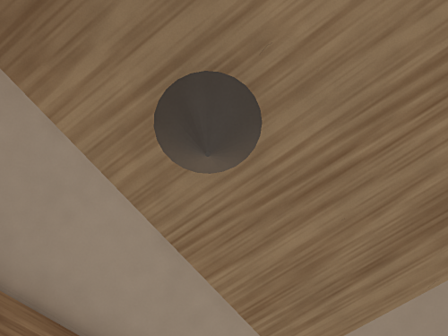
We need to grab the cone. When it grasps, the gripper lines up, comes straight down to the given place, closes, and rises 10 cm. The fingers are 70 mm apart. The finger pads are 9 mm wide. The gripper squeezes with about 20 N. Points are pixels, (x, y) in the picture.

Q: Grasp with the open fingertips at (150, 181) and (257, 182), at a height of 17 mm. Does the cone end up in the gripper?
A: No
